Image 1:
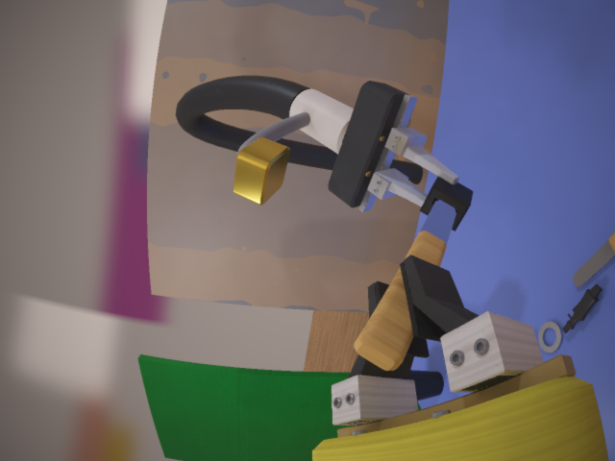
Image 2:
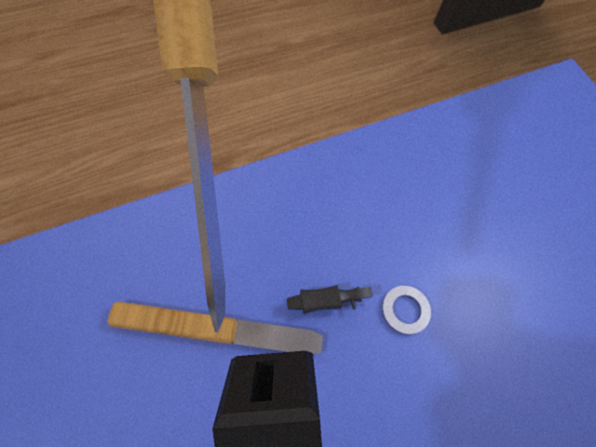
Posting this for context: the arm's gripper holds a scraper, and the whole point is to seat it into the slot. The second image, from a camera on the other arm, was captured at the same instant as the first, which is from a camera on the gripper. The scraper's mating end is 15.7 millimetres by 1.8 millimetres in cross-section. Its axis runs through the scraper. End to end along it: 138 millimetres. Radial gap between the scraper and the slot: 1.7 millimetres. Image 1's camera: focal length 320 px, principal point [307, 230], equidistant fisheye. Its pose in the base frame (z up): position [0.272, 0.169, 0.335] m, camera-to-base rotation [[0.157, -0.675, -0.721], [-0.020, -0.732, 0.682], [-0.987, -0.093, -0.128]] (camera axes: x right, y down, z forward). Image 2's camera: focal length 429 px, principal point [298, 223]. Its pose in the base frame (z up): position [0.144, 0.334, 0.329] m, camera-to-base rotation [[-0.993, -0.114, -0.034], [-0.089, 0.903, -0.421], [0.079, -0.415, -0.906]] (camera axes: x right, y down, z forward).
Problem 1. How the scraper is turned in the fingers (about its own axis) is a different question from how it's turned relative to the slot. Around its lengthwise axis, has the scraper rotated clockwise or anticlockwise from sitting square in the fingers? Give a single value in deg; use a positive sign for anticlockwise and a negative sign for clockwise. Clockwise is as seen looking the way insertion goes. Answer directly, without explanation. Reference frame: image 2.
19

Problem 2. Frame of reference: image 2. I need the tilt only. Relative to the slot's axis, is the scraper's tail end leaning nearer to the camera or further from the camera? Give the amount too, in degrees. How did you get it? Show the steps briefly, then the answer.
If it were straight, the scraper would be seen about 68° from end-on
It's seen about 68° from end-on
Its tail end leans 68 - 68 = 0°
Final answer: 0°

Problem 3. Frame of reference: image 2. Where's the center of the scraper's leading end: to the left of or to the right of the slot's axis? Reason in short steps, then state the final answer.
Leading end at [220, 322], slot at [263, 379]
Gap along the axis ≈ 16.3 mm
Pushed straight in, it lands at [227, 383]
Its miss has a component of 36.2 px to the left
Scale that way ≈ 3.99 px/mm
Offset = 36.2 / 3.99 = 9.1 mm
Final answer: Left

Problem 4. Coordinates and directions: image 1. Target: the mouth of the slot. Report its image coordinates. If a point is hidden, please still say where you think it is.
[444, 207]

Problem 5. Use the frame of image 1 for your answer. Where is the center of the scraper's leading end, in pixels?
[446, 204]

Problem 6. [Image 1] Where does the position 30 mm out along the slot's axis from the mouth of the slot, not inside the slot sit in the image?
[438, 223]

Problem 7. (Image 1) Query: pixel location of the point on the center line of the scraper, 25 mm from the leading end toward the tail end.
[441, 218]

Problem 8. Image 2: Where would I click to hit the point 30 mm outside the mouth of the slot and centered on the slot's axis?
[252, 266]

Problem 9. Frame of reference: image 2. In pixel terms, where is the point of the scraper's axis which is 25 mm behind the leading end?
[208, 223]

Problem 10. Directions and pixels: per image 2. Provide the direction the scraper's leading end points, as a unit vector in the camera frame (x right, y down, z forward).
[0.07, 0.98, 0.18]

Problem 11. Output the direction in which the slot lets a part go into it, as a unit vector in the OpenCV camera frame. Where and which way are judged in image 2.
[0.08, 0.98, 0.18]

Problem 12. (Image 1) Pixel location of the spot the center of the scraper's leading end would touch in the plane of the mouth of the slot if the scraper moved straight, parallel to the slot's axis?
[450, 196]

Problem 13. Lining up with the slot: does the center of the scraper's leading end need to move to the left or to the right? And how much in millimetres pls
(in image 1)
0.6 mm left
